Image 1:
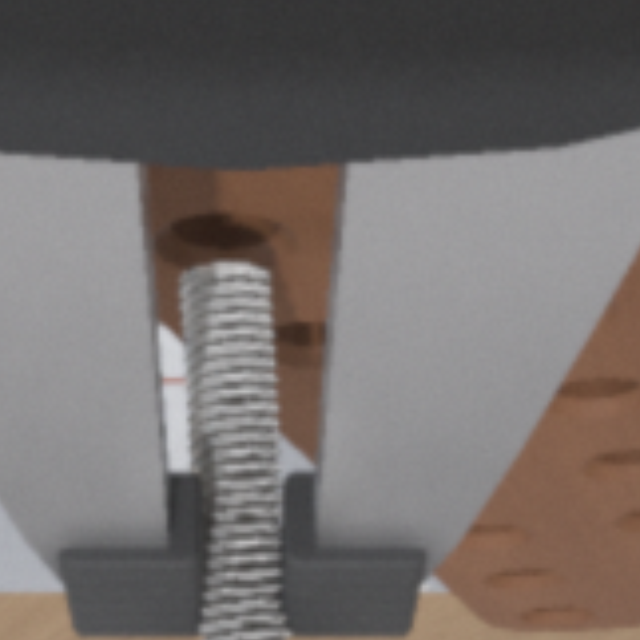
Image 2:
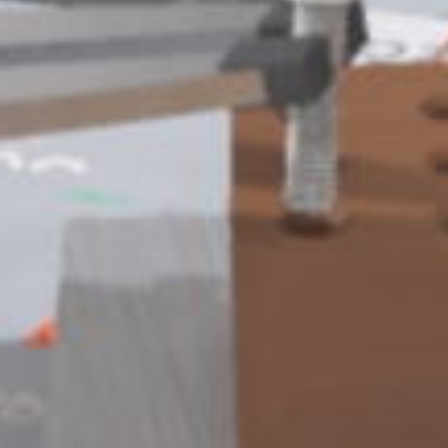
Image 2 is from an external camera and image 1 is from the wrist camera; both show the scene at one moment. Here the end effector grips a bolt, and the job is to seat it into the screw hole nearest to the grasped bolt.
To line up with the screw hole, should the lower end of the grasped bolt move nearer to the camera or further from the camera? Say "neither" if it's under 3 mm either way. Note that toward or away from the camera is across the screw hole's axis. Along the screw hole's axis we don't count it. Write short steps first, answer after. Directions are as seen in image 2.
Image 2: tip at (309, 202), screw hole at (314, 222)
Image 1: tip at (224, 277), screw hole at (225, 244)
Let g be the gap along the axis, d the offset away from image 2's camera, and s the offset to the right in image 2
s ≈ -0.8 mm
In image 2 it looks 3.1 mm out along the axis: 0.91 g + 0.41 d = 3.1
In image 1 it looks -0.1 mm across the axis (right is positive): 0.94 d + 0.34 s = -0.1
Solving: g = 3.3 mm, d = 0.2 mm
Answer: neither
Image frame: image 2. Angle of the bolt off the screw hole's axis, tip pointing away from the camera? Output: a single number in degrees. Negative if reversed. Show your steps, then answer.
Tip at (309, 202)
30 mm back along its center line: (319, 27)
If it were straight, that would be at (305, 29)
The difference has a component of 2.3 px further from the camera
At about 2.29 px/mm, that's 2.3 / 2.29 = 1.0 mm
Its rear end leans asin(1.0 / 30) = 2° that way, so its tip points nearer to the camera
Answer: -2
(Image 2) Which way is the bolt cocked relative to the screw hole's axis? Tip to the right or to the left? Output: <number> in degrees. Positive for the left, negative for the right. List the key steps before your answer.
Tip at (309, 202)
30 mm back along its center line: (319, 27)
If it were straight, that would be at (305, 29)
The difference has a component of 13.4 px to the right
At about 6.34 px/mm, that's 13.4 / 6.34 = 2.1 mm
Its rear end leans asin(2.1 / 30) = 4° that way, so its tip points to the left
Answer: 4
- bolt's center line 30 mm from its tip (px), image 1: (244, 624)
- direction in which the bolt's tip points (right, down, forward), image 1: [-0.06, -0.99, 0.11]
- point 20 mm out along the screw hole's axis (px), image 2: (312, 107)
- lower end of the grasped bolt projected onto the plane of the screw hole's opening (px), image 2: (309, 221)
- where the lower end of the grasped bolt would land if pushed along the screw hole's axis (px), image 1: (224, 240)
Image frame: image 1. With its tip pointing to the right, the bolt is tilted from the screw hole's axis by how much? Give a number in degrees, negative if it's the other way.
-3
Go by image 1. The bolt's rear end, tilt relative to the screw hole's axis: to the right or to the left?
right
